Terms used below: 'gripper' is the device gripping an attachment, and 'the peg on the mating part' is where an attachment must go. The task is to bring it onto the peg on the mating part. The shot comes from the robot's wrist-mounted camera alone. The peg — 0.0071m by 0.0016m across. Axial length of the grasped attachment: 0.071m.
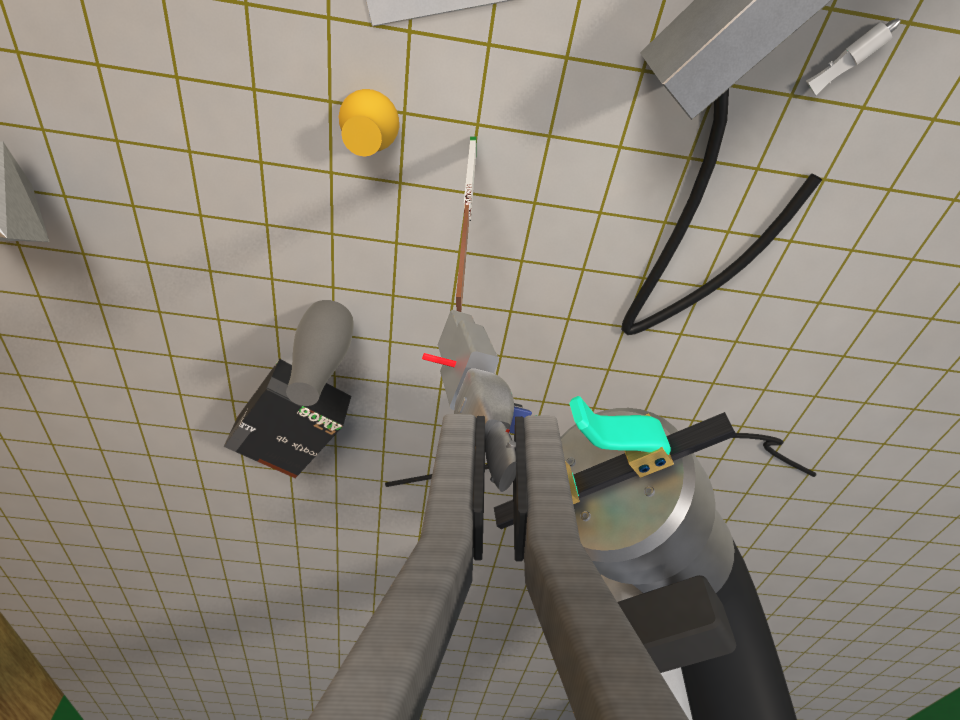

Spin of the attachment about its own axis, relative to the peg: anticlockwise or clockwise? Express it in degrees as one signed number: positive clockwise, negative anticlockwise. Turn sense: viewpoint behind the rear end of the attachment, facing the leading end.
22
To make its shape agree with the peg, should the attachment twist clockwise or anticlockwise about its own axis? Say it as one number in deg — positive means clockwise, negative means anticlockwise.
-22
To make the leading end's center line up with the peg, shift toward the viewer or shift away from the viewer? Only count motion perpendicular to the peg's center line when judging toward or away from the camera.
Away
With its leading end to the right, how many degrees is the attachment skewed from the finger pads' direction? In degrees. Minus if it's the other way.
-12
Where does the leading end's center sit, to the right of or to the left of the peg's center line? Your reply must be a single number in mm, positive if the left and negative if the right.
0.5
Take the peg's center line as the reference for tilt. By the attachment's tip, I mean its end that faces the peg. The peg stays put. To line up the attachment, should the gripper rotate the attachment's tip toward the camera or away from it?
Rotate the tip 13° toward the camera.
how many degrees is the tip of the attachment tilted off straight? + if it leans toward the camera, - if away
-13°
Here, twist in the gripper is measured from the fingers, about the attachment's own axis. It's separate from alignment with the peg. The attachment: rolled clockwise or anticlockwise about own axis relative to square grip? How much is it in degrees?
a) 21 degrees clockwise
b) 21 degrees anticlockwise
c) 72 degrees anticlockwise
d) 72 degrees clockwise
a
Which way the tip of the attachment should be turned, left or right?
It should be turned to the right.
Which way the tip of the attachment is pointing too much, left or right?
It points too much to the left.
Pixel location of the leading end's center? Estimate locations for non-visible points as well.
[454, 330]
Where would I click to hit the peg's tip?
[458, 305]
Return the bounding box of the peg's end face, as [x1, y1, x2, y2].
[455, 296, 461, 314]
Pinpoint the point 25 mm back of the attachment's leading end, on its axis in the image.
[468, 369]
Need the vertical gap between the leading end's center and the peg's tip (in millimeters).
14.9
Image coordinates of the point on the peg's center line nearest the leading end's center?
[456, 334]
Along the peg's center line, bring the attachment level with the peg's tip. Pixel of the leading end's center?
[457, 302]
